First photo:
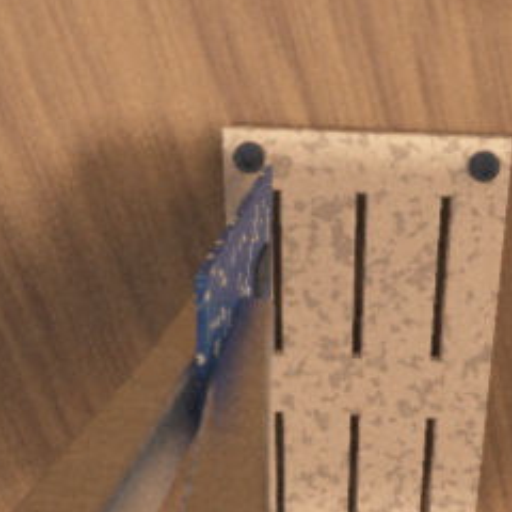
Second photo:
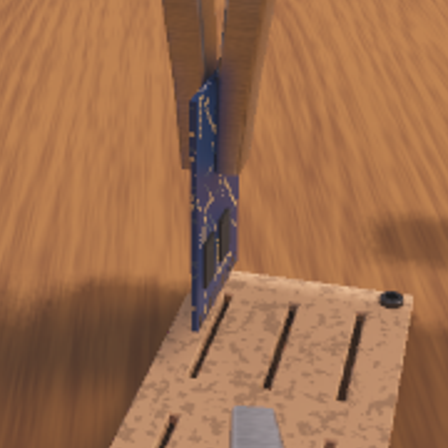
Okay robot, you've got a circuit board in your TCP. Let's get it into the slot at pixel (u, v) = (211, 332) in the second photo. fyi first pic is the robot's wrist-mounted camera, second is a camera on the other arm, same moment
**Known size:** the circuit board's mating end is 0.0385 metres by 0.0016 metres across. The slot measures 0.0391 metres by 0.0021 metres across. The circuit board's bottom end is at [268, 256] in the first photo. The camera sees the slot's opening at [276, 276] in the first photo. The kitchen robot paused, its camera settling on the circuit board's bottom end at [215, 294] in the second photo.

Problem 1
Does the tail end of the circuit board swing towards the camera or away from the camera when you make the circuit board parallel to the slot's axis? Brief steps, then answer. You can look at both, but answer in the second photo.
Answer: Leading end at [215, 294]
50 mm back along its center line: [216, 103]
If it were straight, that would be at [220, 105]
The difference has a component of 2.6 px away from the camera
At about 1.63 px/mm, that's 2.6 / 1.63 = 1.6 mm
Its tail end leans asin(1.6 / 50) = 2° that way, so its leading end points towards the camera
So: Towards
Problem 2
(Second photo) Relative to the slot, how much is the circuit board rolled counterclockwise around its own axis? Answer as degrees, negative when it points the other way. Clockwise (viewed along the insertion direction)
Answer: -1
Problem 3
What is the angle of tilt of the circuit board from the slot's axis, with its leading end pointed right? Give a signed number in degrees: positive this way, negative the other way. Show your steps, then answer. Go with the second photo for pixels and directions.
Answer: Leading end at [215, 294]
50 mm back along its center line: [216, 103]
If it were straight, that would be at [220, 105]
The difference has a component of 4.1 px left
At about 4.4 px/mm, that's 4.1 / 4.4 = 0.9 mm
Its tail end leans asin(0.9 / 50) = 1° that way, so its leading end points right
So: 1
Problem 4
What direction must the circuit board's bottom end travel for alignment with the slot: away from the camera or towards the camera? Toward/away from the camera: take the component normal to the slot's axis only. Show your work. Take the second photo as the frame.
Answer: The second photo: leading end at [215, 294], slot at [211, 332]
The first photo: leading end at [268, 256], slot at [276, 276]
Let g be the gap along the axis, d the offset away from the second photo's camera, and s the offset to the right in the second photo
s ≈ 1.0 mm
In the second photo it looks 9.6 mm out along the axis: 0.84 g + 0.55 d = 9.6
In the first photo it looks -3.6 mm out along the axis: 0.43 g - 0.79 d - 0.44 s = -3.6
Solving: g = 6.5 mm, d = 7.5 mm
So: Towards
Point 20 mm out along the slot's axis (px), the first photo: [263, 319]
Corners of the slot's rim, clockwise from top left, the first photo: [270, 190], [280, 190], [282, 356], [272, 355]
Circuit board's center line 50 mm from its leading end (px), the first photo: [213, 376]
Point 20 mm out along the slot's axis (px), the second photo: [212, 263]
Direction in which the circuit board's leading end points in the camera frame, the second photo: [-0.01, 0.85, 0.53]
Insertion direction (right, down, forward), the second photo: [-0.03, 0.83, 0.56]
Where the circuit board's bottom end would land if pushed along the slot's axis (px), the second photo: [215, 316]
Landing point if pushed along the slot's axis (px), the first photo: [272, 244]
